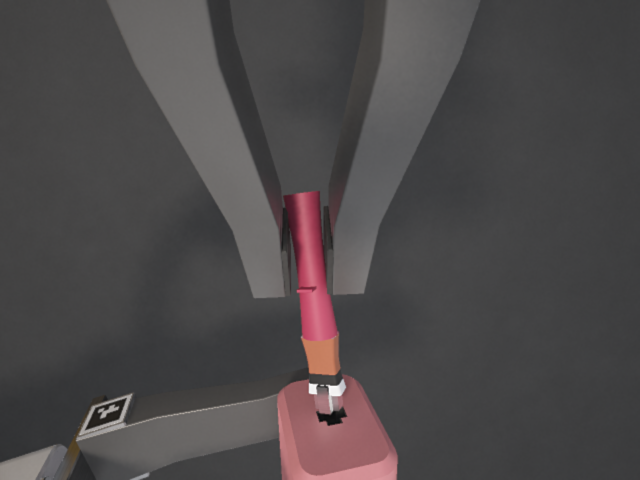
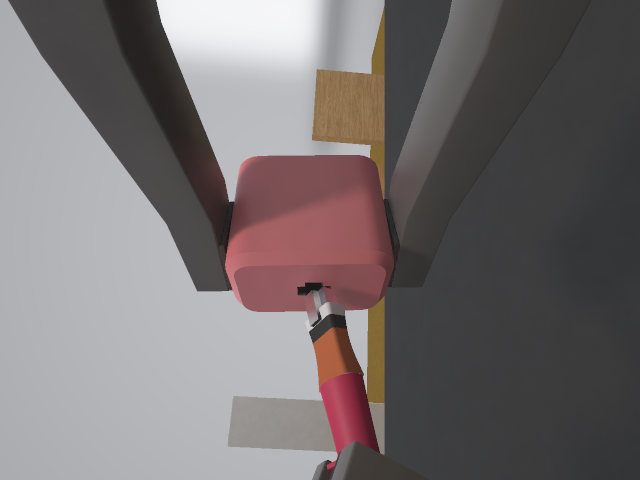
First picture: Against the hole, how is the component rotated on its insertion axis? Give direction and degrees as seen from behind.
Clockwise 35°
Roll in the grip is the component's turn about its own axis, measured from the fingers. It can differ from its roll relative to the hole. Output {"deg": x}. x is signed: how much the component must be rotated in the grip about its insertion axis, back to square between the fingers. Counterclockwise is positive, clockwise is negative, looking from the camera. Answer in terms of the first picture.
{"deg": 24}
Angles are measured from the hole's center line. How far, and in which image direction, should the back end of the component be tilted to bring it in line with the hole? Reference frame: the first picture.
6° to the right
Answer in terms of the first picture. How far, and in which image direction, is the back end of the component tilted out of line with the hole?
6° to the left
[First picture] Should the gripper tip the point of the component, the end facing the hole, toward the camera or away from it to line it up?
Away from it
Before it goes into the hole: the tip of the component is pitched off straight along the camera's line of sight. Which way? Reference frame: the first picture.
Toward the lens
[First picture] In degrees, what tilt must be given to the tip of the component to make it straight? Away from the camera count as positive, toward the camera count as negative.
+9°
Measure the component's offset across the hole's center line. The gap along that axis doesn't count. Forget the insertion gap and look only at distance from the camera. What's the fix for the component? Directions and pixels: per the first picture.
Move it toward the camera.
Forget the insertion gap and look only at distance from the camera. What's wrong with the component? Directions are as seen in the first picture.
Too far from the camera.
